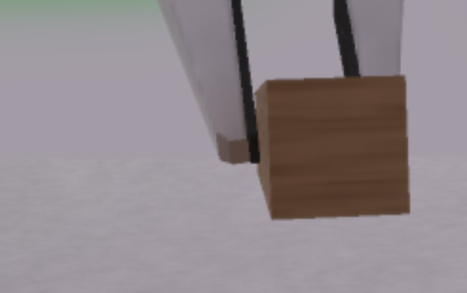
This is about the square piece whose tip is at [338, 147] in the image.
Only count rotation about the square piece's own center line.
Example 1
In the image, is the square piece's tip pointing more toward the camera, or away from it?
toward
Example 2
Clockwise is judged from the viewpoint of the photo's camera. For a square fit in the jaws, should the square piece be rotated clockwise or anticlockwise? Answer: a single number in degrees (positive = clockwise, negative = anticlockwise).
-4
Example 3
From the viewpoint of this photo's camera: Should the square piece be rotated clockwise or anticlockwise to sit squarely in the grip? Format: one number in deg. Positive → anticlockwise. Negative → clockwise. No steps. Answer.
+4
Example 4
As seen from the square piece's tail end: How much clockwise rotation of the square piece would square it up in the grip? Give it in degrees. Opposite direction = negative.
+4
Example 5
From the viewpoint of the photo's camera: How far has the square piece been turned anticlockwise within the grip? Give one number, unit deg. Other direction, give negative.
-4
